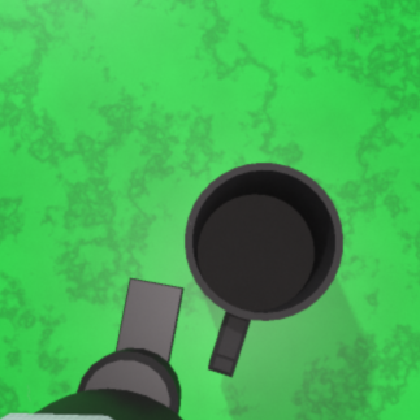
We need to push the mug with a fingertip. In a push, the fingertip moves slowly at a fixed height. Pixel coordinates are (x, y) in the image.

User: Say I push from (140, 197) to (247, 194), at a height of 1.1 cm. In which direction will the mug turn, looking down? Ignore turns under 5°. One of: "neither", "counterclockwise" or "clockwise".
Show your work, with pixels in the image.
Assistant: In the image, it goes mostly right.
The center of mass is at (254, 260).
The push's line passes above the center of mass.
Pushing right, above the center of mass, turns it clockwise.
Answer: clockwise
